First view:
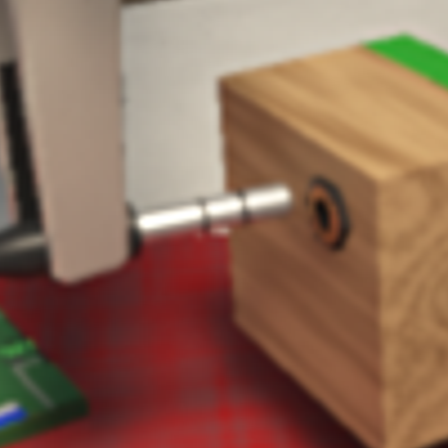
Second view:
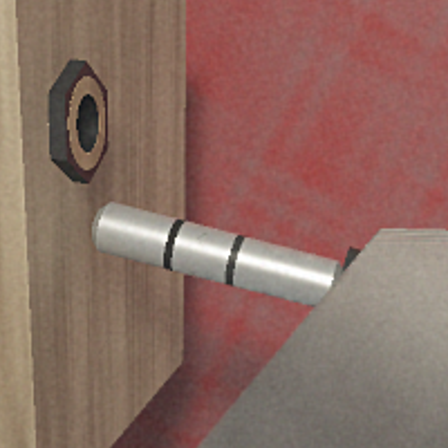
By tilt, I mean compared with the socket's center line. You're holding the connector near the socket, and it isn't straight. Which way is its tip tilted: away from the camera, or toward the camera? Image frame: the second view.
toward
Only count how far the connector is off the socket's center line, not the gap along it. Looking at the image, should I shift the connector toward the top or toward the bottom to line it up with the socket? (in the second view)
Shift it toward the top of the image.
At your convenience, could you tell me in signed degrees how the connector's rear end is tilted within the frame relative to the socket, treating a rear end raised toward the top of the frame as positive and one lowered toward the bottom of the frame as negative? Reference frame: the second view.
-9°
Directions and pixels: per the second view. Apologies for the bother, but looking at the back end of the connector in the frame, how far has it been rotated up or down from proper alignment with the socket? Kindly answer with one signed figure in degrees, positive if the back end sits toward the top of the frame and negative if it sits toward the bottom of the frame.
-9°
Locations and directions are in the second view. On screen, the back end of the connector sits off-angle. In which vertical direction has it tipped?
Down
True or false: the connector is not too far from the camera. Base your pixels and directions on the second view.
False
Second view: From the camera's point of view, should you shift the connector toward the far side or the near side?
The near side
